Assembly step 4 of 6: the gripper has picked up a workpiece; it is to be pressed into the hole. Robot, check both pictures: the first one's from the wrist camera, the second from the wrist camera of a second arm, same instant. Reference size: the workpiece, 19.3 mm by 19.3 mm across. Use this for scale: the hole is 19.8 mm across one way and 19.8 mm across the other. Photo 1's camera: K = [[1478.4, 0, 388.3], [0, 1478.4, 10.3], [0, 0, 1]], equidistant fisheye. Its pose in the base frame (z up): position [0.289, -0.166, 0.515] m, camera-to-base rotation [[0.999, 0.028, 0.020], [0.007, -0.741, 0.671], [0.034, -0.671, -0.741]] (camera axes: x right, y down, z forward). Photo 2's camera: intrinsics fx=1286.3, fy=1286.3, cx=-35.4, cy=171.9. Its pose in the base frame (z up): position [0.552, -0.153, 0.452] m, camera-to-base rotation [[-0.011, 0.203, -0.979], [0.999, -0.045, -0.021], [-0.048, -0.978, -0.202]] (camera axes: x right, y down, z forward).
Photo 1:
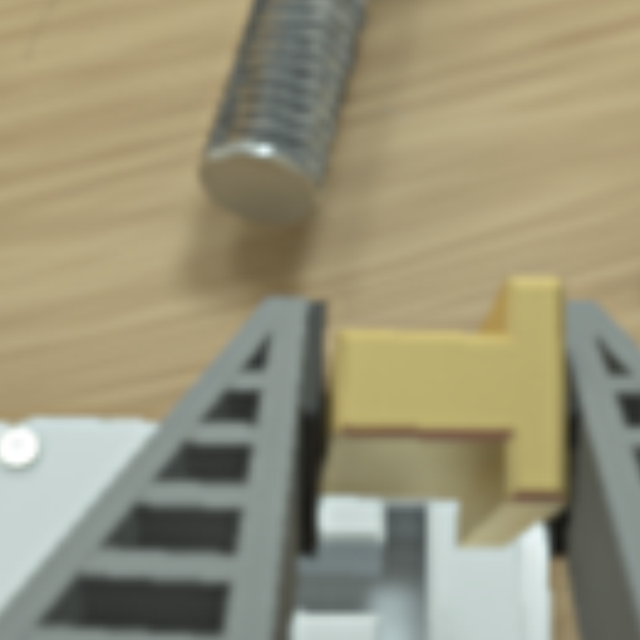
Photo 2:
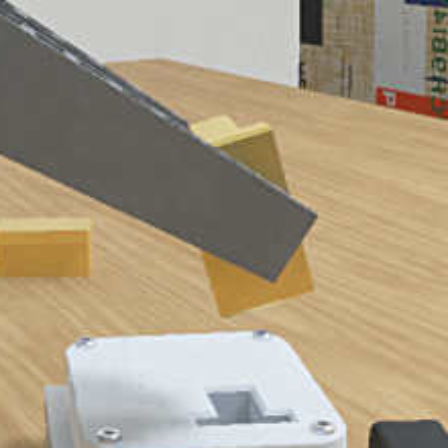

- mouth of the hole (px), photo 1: (347, 575)
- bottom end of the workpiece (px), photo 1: (412, 458)
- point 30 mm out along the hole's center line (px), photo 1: (349, 475)
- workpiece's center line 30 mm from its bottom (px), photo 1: (444, 399)
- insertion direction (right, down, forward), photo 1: [-0.03, 0.67, 0.74]
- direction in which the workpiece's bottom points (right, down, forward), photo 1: [-0.08, 0.46, 0.89]
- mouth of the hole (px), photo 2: (236, 404)
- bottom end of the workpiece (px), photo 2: (258, 291)
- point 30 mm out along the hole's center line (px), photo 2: (235, 270)
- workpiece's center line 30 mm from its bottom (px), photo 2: (221, 156)
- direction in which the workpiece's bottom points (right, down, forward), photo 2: [0.30, 0.92, 0.24]
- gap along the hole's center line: 27.3 mm
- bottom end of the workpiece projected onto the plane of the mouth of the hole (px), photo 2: (258, 415)
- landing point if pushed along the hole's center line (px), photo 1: (401, 551)
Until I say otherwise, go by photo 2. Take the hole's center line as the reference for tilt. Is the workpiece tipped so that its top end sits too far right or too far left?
left
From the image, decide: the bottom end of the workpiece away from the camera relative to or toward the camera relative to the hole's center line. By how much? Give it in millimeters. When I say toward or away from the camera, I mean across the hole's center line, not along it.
toward, 5.8 mm
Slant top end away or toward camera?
away
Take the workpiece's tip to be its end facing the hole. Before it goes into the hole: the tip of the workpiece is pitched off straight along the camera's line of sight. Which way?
Away from the lens
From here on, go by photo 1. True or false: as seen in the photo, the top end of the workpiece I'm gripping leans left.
False
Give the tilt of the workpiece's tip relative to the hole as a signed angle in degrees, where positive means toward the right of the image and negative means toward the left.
-3°
